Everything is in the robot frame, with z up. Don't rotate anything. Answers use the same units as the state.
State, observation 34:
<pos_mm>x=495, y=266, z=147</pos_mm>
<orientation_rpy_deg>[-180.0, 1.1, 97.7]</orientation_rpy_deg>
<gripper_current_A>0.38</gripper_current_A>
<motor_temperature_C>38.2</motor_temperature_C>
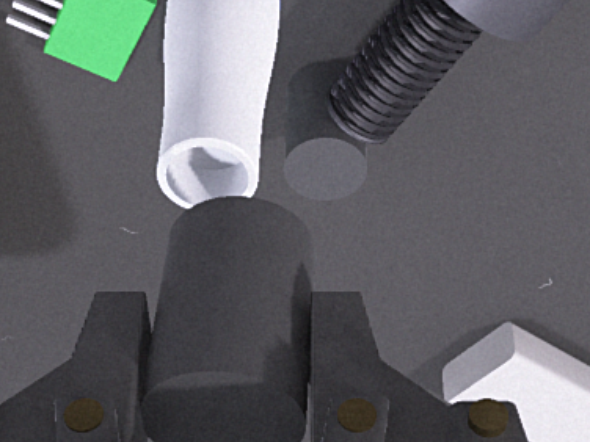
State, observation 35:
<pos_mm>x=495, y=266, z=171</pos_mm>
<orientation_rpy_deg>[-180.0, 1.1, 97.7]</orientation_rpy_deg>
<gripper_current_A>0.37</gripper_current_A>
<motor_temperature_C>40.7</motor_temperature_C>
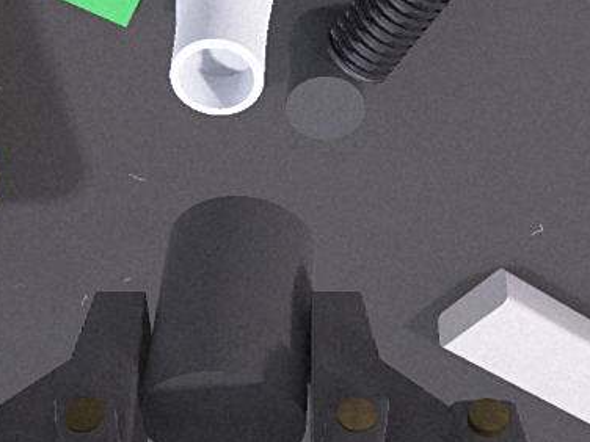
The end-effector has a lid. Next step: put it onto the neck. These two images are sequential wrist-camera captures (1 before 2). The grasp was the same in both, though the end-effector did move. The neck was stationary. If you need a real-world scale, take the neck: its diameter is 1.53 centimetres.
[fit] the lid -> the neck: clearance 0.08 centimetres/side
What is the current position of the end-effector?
x=495, y=266, z=171

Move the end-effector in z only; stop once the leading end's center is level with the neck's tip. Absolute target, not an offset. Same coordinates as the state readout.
x=495, y=266, z=132

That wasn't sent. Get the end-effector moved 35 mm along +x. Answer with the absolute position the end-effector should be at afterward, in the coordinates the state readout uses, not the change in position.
x=530, y=266, z=171
